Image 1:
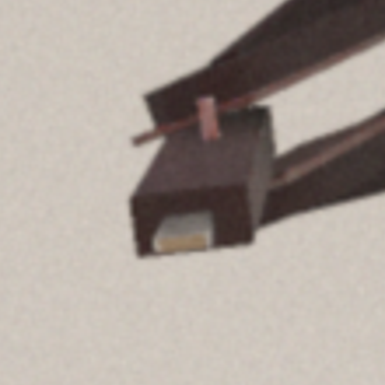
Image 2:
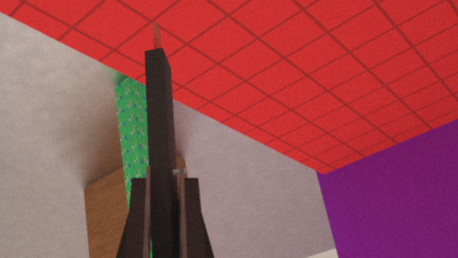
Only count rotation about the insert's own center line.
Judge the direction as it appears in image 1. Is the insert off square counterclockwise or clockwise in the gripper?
clockwise
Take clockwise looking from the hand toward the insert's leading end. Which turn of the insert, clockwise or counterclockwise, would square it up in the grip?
clockwise
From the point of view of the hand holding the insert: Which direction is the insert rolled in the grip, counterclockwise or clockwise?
counterclockwise
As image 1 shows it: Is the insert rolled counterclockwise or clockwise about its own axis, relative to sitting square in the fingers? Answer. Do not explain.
clockwise
